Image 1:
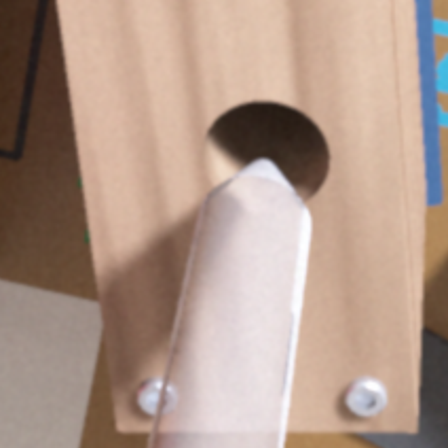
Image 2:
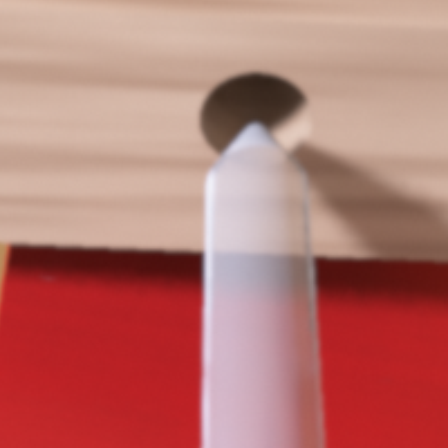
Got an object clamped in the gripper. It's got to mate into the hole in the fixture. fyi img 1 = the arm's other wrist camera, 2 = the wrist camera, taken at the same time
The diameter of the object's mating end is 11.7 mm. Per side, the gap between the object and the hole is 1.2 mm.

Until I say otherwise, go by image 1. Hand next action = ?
It's lined up and straight, so guide it straight in.
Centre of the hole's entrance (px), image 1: (265,156)
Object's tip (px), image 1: (262,171)
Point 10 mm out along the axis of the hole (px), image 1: (257,206)
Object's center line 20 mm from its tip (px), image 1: (244,276)
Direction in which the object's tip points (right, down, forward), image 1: [0.15, -0.43, 0.89]
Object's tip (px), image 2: (256,134)
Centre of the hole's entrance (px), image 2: (256,119)
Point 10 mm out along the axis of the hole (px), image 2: (257,168)
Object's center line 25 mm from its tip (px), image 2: (259,265)
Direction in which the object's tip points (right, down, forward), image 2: [-0.02, -0.53, 0.85]
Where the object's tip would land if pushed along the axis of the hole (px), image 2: (256,120)
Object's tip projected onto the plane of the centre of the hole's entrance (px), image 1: (265,157)
